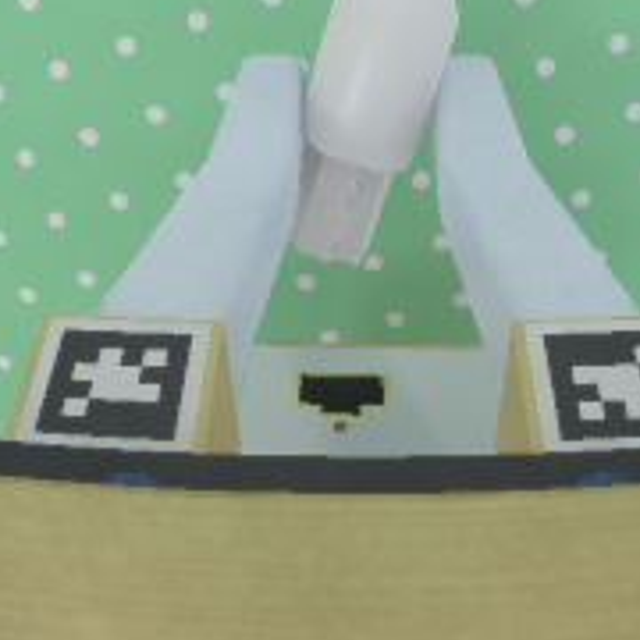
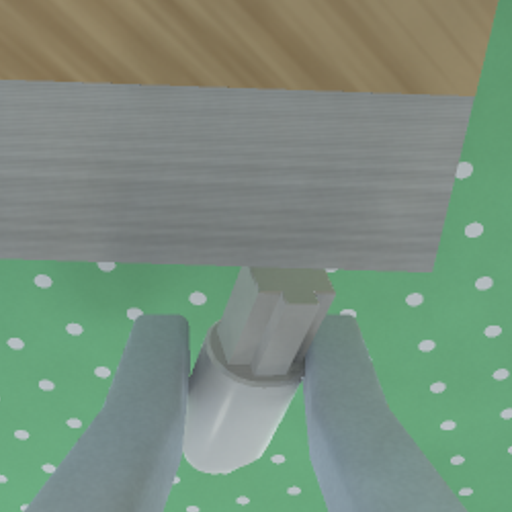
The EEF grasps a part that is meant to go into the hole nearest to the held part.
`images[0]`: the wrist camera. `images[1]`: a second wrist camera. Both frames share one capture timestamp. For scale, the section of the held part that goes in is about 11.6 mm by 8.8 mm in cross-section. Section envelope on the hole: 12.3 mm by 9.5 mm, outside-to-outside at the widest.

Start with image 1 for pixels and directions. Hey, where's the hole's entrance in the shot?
(341, 390)

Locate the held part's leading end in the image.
(323, 242)

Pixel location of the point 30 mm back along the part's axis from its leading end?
(385, 44)

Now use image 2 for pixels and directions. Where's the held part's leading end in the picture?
(291, 274)

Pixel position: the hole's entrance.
(280, 152)

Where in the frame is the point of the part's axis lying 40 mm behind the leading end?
(214, 445)

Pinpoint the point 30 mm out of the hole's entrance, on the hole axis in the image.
(266, 340)

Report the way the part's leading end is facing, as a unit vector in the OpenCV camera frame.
[0.28, -0.66, -0.70]

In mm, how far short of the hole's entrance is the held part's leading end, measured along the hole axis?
22.2 mm

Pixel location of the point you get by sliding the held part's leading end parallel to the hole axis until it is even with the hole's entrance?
(304, 129)

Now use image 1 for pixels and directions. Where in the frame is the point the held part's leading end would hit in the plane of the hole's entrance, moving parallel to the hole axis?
(322, 369)

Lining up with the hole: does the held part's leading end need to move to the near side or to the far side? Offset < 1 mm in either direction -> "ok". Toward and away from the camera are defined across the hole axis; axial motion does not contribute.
near side

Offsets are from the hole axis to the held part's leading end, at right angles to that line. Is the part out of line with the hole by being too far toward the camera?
No

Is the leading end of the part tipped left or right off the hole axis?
left

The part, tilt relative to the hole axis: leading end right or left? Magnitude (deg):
left, 15°

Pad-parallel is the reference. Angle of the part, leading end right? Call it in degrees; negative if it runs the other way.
-16

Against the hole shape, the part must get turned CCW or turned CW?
CCW

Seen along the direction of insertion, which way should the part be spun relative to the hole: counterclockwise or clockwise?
It should be spun counterclockwise.

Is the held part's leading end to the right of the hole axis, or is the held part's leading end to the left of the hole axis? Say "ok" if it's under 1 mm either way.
left
